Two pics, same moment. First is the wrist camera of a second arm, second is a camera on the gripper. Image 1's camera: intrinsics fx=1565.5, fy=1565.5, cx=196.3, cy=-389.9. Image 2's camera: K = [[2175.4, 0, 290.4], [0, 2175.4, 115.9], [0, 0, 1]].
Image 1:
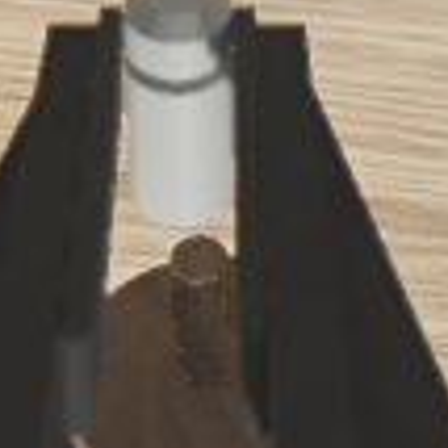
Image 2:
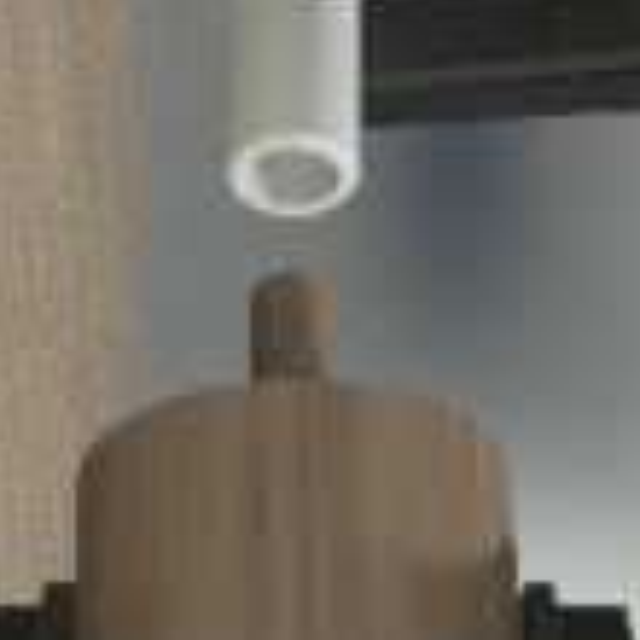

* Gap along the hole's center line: 9.0 mm
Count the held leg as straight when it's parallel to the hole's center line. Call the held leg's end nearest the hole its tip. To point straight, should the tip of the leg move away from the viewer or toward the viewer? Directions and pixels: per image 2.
away
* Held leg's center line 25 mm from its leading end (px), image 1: (214,433)
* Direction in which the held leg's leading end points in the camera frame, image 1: [-0.07, -0.91, -0.41]
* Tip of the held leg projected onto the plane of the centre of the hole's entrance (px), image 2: (291,192)
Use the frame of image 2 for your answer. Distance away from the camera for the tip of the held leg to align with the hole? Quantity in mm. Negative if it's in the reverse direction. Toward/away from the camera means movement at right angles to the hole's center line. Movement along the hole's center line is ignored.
-1.6
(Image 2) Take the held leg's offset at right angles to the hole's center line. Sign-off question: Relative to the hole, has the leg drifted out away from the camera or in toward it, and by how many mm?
Out away from the camera, 1.6 mm
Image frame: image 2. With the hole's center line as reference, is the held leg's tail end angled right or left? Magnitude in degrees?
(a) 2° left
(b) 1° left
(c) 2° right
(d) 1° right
c
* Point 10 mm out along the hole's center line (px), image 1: (182,263)
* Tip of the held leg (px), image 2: (289,291)
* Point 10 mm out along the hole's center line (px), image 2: (290,289)
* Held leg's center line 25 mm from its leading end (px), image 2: (297,619)
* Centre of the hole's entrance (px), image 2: (291,178)
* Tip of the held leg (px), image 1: (198,256)
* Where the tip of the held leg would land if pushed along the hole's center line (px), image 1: (197,188)
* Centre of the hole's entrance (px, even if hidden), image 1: (180,189)
